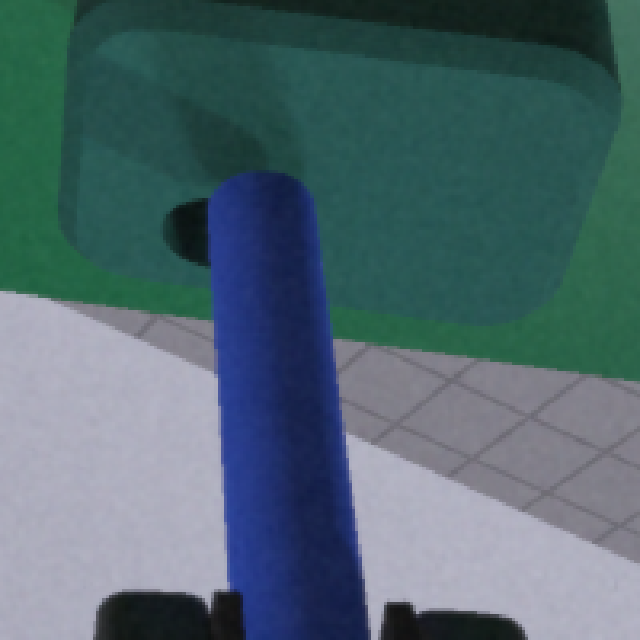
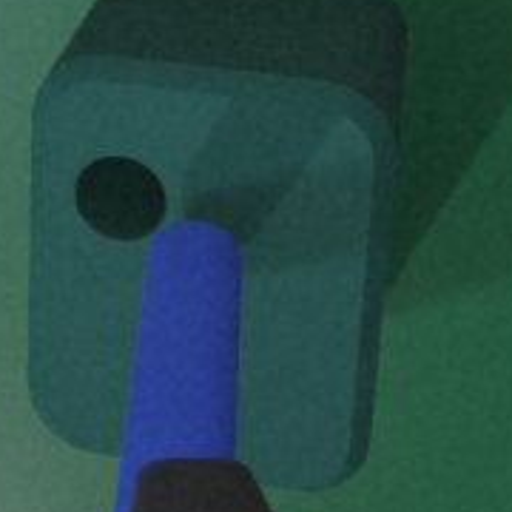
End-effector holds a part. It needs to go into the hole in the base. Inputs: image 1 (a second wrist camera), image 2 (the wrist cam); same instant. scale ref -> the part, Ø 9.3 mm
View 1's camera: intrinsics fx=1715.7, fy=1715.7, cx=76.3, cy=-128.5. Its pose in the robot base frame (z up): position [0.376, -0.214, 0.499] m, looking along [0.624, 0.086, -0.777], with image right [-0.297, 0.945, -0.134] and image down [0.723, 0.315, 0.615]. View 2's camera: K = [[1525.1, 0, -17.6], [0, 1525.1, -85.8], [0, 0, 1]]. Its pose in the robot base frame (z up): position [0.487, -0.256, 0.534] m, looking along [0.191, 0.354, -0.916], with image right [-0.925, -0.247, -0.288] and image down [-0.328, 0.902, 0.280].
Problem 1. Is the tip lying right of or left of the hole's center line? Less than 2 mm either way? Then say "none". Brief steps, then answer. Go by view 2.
Tip at (194, 256), hole at (120, 198)
Gap along the axis ≈ 3.0 mm
Pushed straight in, it lands at (199, 241)
Its miss has a component of 89.7 px right
Scale that way ≈ 10.06 px/mm
Offset = 89.7 / 10.06 = 8.9 mm
Answer: Right

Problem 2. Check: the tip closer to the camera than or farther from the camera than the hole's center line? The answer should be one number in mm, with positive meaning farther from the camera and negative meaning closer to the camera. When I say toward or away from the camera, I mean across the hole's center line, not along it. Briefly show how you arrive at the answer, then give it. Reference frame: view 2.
View 2: tip at (194, 256), hole at (120, 198)
View 1: tip at (260, 204), hole at (213, 233)
Let g be the gap along the axis, d the offset away from view 2's camera, and s the offset to the right in view 2
s ≈ 8.9 mm
In view 2 it looks 1.9 mm out along the axis: 0.49 g + 0.87 d - 0.05 s = 1.9
In view 1 it looks -2.9 mm out along the axis: 0.77 g + 0.21 d - 0.61 s = -2.9
Solving: g = 3.0 mm, d = 1.0 mm
Answer: 1.0

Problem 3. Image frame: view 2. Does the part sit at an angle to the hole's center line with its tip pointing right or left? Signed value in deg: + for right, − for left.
-8

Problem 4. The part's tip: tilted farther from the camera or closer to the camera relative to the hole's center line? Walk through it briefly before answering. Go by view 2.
Tip at (194, 256)
20 mm back along its center line: (183, 391)
If it were straight, that would be at (158, 367)
The difference has a component of 12.6 px farther from the camera
At about 9.71 px/mm, that's 12.6 / 9.71 = 1.3 mm
Its tail end leans asin(1.3 / 20) = 4° that way, so its tip points closer to the camera
Answer: Closer
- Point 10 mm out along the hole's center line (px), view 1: (204, 323)
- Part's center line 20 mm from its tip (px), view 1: (277, 385)
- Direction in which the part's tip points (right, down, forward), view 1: [0.03, -0.53, 0.85]
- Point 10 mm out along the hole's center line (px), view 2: (98, 246)
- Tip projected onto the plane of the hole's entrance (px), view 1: (262, 178)

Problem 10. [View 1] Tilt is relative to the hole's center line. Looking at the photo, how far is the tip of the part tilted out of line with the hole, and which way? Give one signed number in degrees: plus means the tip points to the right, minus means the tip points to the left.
-6°
